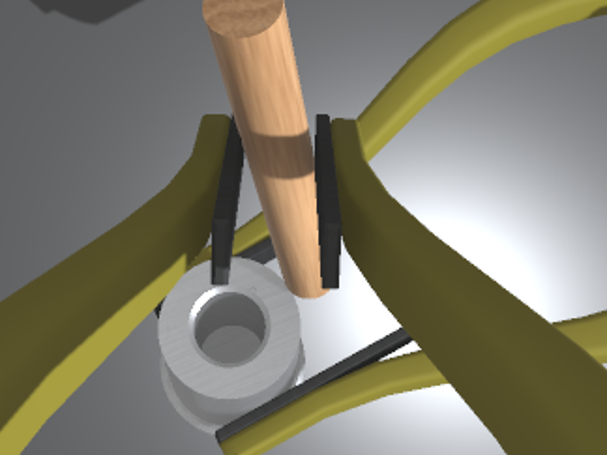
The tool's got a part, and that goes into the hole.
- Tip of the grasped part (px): (309, 273)
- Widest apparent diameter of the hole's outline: 73 px
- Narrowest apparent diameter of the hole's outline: 71 px
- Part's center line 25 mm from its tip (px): (293, 208)
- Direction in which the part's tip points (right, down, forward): [0.12, 0.57, 0.81]
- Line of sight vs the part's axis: 23 degrees
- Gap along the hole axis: 1.1 mm
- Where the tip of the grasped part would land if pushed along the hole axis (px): (309, 275)
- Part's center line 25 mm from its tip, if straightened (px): (316, 219)
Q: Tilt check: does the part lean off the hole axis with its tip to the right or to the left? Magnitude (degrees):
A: 8 degrees right
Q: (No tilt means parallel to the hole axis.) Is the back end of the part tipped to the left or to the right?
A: left
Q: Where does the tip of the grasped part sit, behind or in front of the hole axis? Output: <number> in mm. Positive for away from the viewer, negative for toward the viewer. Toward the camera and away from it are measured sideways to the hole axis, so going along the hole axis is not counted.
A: 8.9
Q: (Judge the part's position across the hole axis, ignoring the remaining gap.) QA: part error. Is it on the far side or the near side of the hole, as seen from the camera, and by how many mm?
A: Far side, 8.9 mm
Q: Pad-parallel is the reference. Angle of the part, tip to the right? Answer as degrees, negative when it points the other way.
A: 8
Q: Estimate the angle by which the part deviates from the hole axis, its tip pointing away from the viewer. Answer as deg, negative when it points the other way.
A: -4
